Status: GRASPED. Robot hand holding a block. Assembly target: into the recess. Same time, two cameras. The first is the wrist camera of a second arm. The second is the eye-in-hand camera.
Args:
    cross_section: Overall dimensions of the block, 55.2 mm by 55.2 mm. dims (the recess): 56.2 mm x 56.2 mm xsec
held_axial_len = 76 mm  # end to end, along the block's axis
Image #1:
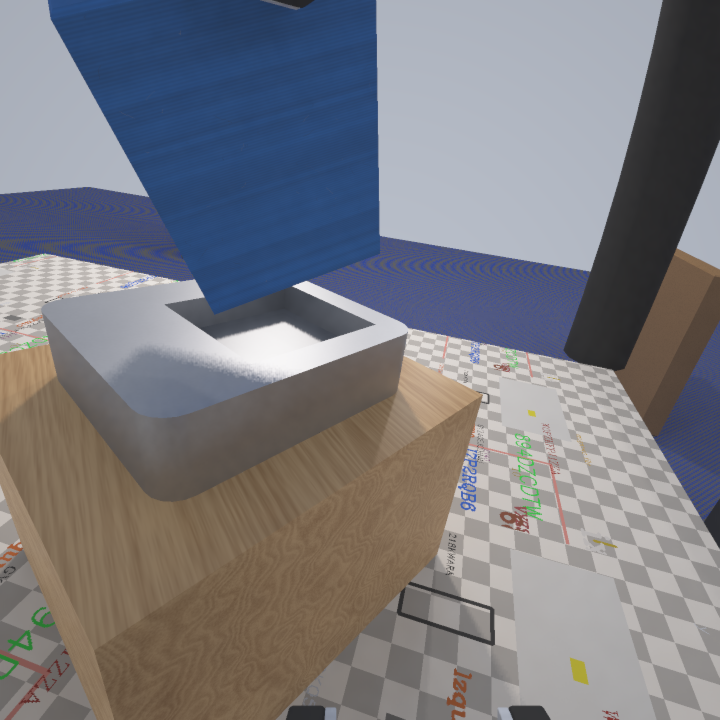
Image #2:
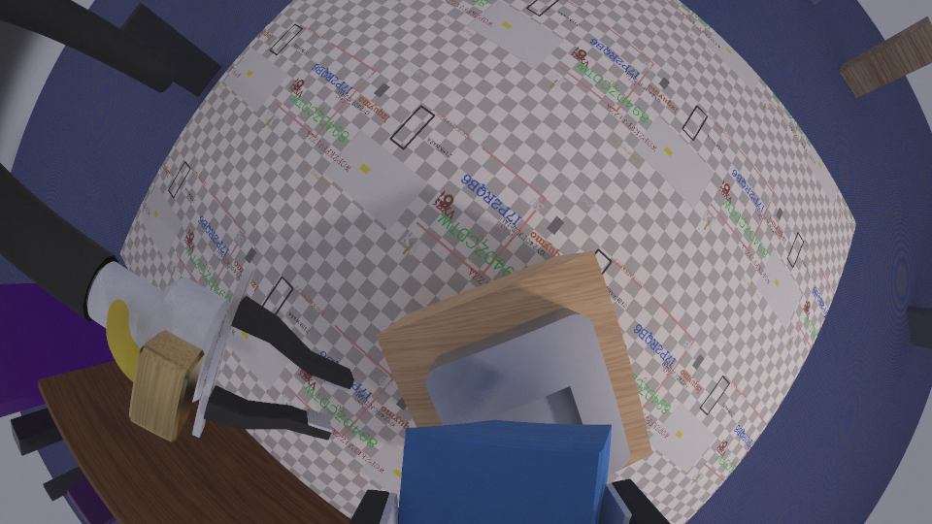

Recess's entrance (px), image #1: (271, 314)
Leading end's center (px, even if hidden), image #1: (273, 230)
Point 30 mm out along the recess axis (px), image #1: (273, 234)
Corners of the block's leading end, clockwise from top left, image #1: (181, 209), (316, 165), (376, 254), (217, 313)
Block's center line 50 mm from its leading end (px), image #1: (228, 73)
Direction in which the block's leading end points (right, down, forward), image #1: [0.05, 0.52, 0.85]
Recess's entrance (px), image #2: (535, 448)
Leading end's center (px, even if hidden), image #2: (546, 480)
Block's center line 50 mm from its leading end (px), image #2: (514, 511)
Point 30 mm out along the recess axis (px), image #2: (546, 479)
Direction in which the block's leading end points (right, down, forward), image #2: [0.42, 0.37, 0.83]
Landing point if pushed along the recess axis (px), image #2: (536, 448)
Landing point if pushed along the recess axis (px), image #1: (271, 314)
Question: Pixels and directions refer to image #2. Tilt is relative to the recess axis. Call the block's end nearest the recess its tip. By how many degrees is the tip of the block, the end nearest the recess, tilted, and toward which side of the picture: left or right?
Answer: 15° to the right
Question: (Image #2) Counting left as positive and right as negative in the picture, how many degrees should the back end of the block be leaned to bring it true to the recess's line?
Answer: -15°
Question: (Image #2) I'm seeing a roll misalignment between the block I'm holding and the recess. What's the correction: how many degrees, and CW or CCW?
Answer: 21° CCW
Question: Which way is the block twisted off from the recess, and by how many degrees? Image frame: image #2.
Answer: Clockwise, 21°
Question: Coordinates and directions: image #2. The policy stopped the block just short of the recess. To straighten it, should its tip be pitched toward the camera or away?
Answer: Its tip should be pitched toward the camera.
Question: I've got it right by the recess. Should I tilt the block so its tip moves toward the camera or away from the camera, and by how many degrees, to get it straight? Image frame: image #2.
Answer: Tip toward the camera, 29°
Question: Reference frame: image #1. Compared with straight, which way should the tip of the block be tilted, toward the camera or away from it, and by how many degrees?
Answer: Toward the camera, 30°
